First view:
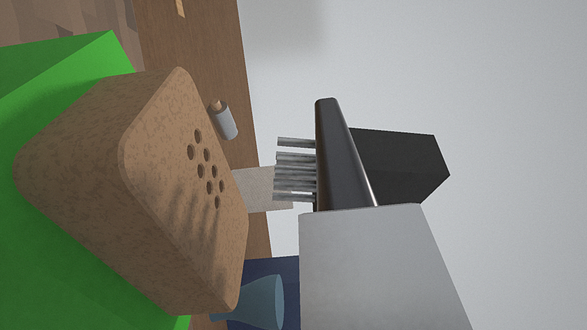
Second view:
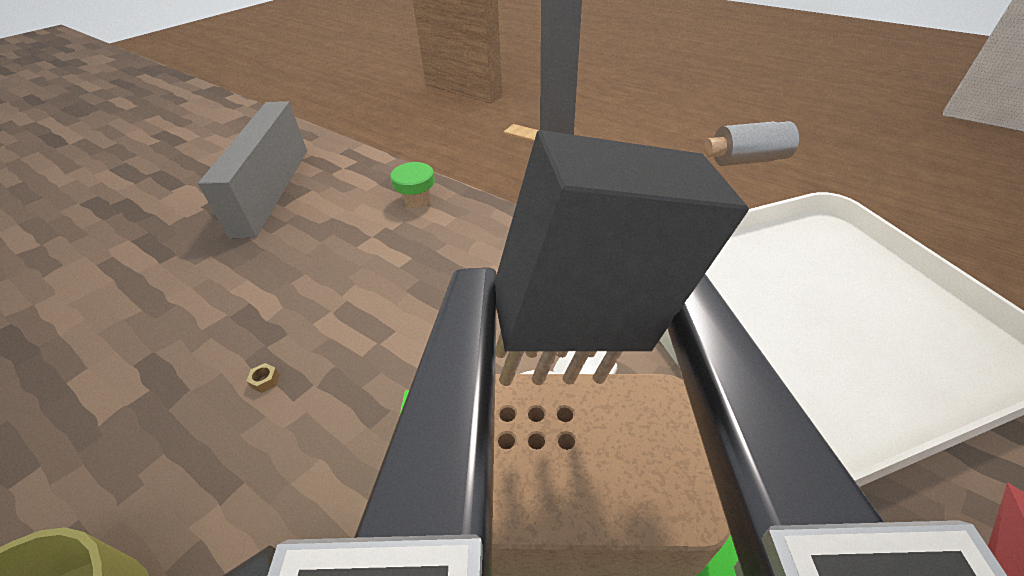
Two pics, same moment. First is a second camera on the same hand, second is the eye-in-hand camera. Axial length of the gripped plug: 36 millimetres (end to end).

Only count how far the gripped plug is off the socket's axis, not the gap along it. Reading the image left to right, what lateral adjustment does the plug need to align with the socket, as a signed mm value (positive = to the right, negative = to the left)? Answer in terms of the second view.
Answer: -4.6 mm
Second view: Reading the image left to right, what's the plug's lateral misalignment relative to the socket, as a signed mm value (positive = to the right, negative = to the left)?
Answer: +4.6 mm
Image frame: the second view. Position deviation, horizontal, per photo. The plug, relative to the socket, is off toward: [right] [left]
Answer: Right
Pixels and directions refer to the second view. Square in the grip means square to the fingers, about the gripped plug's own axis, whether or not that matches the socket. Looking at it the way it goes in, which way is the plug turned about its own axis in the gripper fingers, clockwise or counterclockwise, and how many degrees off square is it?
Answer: 9.5° counterclockwise
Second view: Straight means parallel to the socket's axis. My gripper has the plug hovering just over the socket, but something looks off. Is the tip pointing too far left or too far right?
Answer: Too far left.
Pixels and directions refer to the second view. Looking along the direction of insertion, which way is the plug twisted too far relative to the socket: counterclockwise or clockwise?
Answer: counterclockwise
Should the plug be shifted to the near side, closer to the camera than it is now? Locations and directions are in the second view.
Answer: Yes
